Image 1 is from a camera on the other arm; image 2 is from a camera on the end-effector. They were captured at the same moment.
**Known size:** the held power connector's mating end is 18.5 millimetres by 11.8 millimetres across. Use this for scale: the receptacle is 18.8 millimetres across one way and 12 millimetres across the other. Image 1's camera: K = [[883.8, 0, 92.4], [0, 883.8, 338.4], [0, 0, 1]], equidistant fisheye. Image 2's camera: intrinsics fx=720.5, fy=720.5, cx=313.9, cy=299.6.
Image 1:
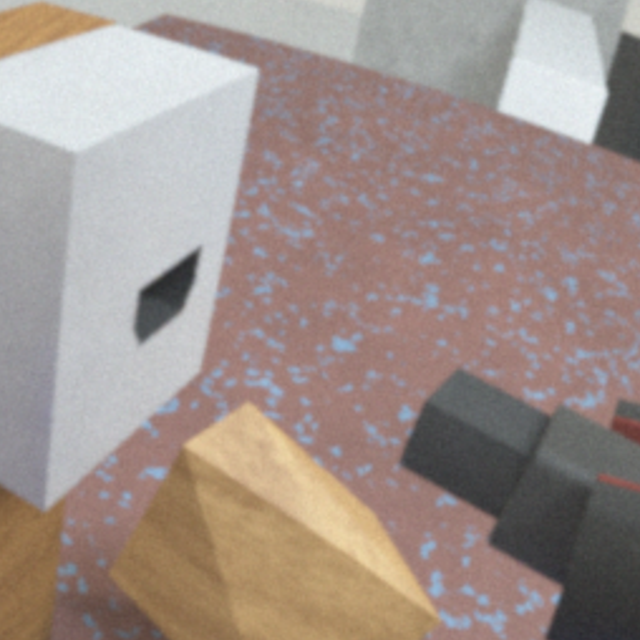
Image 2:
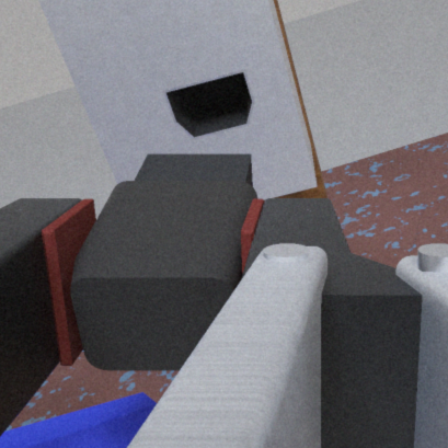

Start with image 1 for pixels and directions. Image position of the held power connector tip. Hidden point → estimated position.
(426, 416)
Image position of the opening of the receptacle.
(166, 297)
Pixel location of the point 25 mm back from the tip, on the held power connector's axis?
(575, 498)
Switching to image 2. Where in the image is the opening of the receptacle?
(212, 106)
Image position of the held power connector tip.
(202, 183)
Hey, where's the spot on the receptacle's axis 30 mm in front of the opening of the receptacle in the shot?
(203, 155)
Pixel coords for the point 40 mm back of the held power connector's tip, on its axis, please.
(163, 308)
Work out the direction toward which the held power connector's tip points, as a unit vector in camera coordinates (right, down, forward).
[0.01, -0.56, 0.83]
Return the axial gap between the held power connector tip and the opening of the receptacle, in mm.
45.0 mm
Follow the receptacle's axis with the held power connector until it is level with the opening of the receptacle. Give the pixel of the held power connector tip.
(215, 104)
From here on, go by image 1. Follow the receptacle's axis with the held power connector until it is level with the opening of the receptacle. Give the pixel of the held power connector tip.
(169, 294)
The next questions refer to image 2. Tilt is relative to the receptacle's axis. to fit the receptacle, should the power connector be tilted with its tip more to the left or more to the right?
left
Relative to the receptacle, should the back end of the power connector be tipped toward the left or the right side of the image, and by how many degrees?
Toward the right side, 3.4 degrees
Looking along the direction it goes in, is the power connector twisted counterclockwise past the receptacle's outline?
No.
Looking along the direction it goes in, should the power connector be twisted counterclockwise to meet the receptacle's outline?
Yes.
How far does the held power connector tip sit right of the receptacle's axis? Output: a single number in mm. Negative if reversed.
+0.7
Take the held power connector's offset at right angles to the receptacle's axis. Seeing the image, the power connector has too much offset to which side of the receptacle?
The right
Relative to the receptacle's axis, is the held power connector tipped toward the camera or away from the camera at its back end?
Away
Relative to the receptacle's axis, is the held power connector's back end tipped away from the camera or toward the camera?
Away
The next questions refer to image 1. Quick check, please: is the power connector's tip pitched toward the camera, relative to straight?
No
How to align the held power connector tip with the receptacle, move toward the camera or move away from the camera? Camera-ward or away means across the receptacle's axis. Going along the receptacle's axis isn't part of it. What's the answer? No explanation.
Toward
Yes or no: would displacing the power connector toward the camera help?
Yes
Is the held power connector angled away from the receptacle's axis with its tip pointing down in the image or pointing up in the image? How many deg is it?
Up, 2.2°
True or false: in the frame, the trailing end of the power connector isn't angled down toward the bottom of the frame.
False
